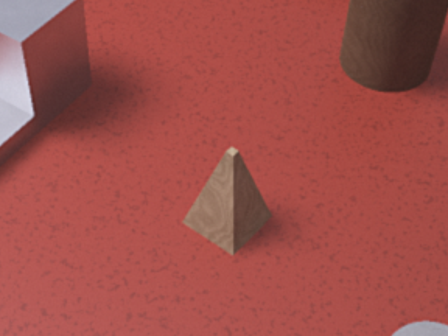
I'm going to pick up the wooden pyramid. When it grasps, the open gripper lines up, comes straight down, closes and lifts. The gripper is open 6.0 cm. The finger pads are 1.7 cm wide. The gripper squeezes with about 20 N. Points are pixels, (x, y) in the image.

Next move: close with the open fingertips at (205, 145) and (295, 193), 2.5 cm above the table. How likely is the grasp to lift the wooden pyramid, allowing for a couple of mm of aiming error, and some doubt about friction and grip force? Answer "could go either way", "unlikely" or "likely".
could go either way
